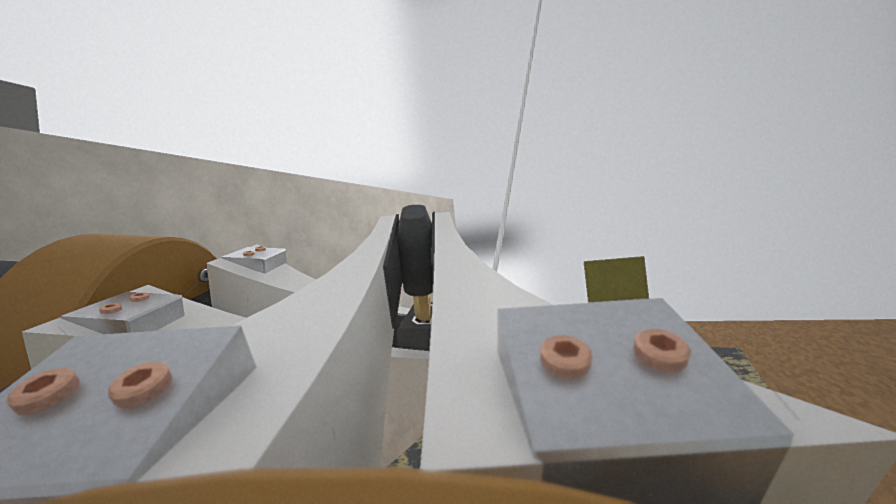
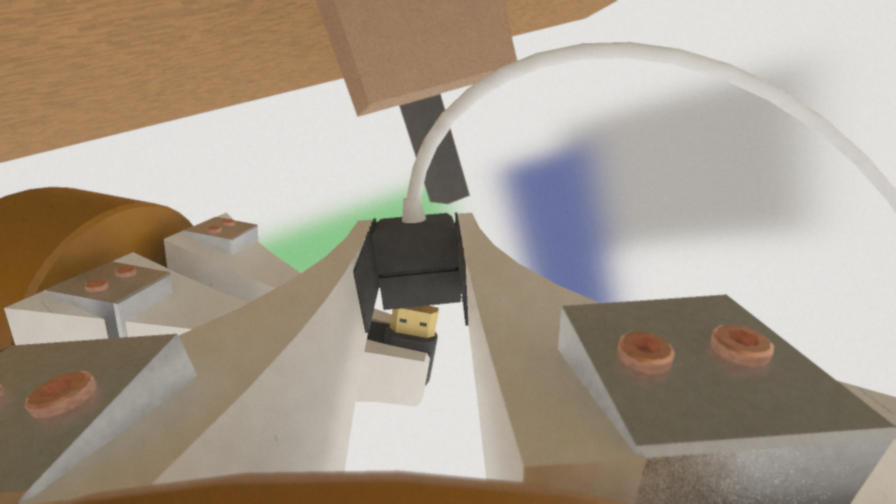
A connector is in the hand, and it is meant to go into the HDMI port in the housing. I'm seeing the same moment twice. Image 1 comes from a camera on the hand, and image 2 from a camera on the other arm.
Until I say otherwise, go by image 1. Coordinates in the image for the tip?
(423, 307)
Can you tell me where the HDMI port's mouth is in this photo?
(425, 313)
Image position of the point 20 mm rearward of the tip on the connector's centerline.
(417, 249)
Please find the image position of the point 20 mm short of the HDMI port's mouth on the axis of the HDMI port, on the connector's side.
(419, 252)
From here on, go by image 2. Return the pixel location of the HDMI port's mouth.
(422, 297)
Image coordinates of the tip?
(416, 306)
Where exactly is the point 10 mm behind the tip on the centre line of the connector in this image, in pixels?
(411, 334)
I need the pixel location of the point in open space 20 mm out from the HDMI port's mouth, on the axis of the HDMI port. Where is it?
(428, 353)
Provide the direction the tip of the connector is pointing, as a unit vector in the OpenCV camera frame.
[0.16, -0.91, -0.37]
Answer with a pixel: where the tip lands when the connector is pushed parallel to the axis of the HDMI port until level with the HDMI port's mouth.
(415, 297)
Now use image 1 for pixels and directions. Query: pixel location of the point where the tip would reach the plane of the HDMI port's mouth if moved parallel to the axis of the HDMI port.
(424, 316)
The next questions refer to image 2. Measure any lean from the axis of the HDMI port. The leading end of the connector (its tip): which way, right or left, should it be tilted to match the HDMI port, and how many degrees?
Left, 13°
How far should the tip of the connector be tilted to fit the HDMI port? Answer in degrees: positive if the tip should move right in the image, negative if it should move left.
-13°
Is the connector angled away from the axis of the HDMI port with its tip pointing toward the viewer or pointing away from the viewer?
Toward
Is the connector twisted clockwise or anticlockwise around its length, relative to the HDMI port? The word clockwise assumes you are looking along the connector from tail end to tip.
Anticlockwise
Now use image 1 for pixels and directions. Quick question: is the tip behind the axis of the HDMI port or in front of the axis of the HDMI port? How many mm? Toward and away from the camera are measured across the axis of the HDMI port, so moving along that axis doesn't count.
2.0 mm in front
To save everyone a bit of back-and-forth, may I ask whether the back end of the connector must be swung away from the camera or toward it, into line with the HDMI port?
Away
